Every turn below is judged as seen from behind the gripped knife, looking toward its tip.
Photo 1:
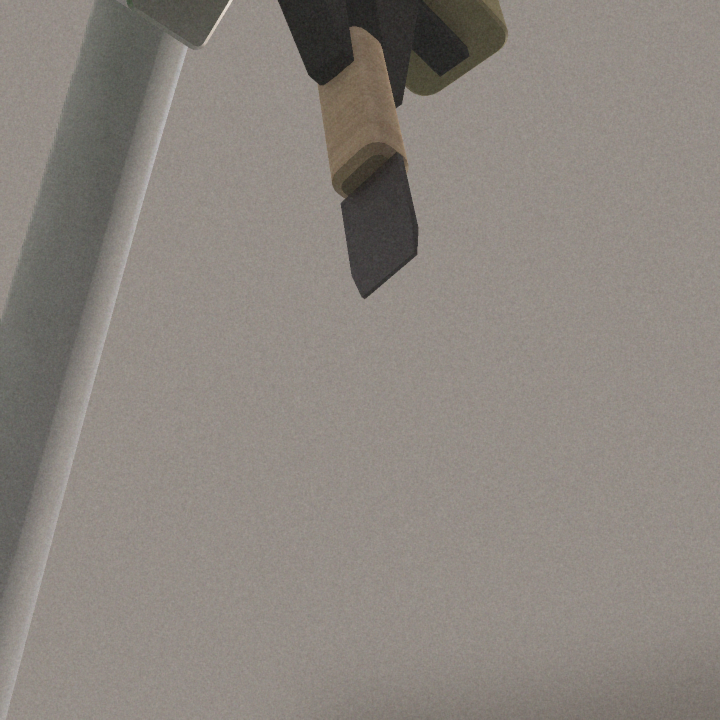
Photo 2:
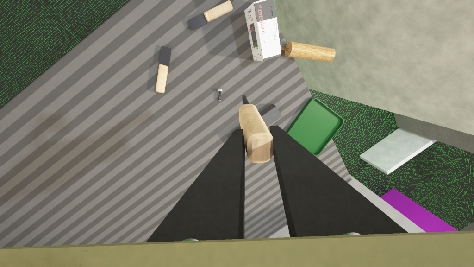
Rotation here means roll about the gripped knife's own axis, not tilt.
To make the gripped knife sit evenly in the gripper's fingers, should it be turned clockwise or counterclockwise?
Counterclockwise
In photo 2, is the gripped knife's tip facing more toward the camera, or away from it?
Away
